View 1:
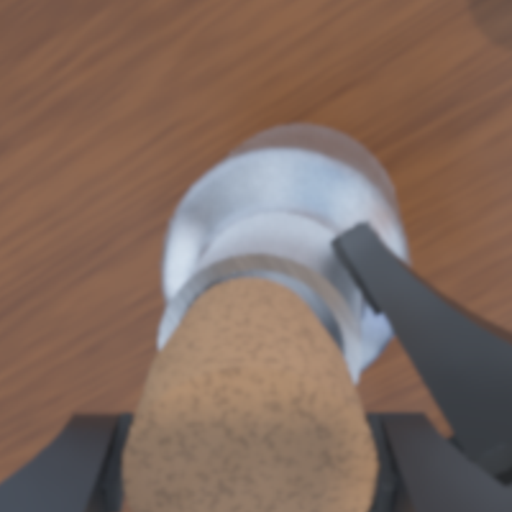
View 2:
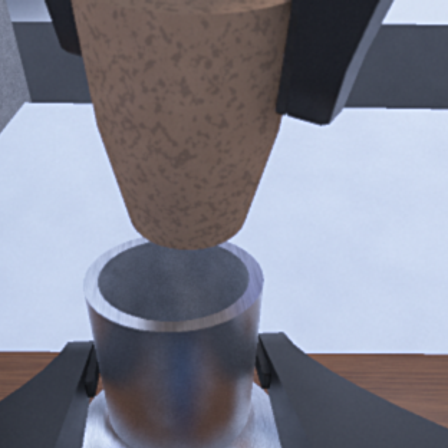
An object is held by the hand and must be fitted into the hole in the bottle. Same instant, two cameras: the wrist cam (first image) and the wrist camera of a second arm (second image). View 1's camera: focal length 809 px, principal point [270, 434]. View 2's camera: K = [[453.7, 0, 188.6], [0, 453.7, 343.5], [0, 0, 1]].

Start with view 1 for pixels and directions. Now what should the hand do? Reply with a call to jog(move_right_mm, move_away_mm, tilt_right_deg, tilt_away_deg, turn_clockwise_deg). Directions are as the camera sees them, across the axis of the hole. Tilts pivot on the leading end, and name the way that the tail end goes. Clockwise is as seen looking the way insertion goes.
jog(2.4, 6.4, -9, -6, 0)
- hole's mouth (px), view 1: [258, 355]
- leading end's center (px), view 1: [250, 342]
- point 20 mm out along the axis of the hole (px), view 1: [246, 393]
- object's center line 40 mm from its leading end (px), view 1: [250, 473]
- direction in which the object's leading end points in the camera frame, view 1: [-0.02, -0.56, 0.83]
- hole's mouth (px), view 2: [173, 275]
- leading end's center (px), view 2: [187, 212]
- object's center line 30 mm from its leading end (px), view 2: [189, 59]
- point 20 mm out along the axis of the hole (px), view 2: [169, 189]
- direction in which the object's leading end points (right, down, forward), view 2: [-0.01, 0.62, 0.78]
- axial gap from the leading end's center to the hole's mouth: 12.4 mm
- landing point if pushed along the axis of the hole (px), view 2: [188, 261]
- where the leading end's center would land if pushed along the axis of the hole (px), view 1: [257, 322]
